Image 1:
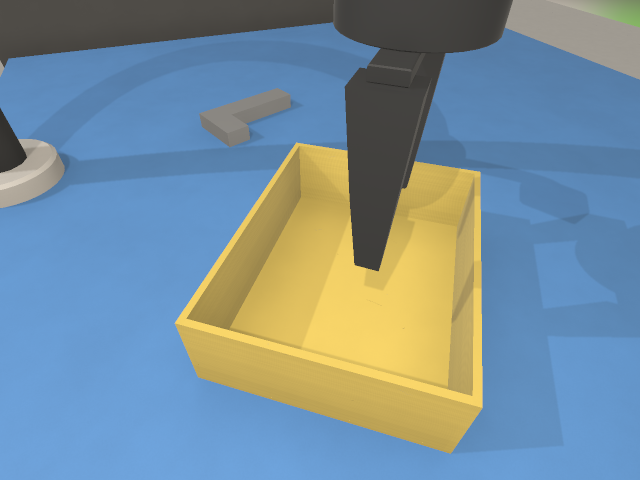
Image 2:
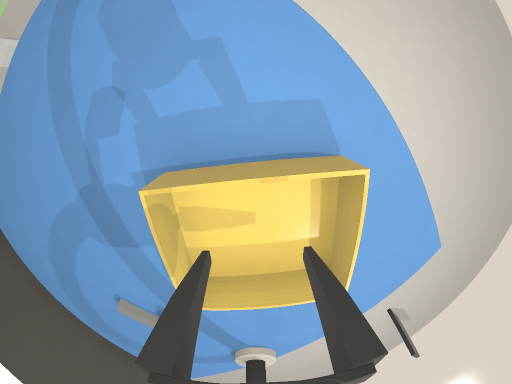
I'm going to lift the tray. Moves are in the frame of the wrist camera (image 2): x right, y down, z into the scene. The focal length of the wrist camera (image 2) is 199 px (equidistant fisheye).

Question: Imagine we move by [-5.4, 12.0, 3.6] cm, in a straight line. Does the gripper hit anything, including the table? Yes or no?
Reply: No
